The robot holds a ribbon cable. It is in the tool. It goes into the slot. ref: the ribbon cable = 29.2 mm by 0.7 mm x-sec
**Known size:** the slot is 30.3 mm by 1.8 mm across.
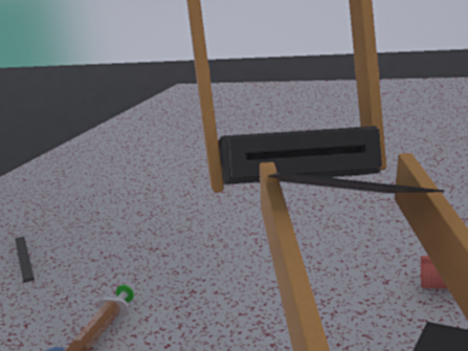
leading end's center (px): (321, 185)
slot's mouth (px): (306, 152)
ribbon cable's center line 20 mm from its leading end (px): (340, 183)
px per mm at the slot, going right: 3.9

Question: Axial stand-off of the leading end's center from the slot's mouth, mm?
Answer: Unclear from nearly end-on: roughly 0 to 15 mm. A look from the side would help.
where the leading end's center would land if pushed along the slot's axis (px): (312, 186)
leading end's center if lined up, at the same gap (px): (315, 149)

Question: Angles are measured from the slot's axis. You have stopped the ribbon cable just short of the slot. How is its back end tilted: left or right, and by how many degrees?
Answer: Left, 2°

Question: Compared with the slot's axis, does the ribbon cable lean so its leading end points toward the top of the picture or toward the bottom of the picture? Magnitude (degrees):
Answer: 0°

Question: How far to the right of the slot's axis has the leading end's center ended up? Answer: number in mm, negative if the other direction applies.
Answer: 1.4

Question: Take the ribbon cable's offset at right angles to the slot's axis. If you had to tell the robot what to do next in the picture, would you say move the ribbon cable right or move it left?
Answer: I'd say move it left.

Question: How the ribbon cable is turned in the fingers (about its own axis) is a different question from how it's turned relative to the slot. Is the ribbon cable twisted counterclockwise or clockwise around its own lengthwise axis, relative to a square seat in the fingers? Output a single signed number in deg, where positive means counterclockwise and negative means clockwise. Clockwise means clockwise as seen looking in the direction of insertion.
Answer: -10

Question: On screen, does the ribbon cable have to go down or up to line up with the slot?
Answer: Up

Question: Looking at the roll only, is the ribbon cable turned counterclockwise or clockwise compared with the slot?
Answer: clockwise
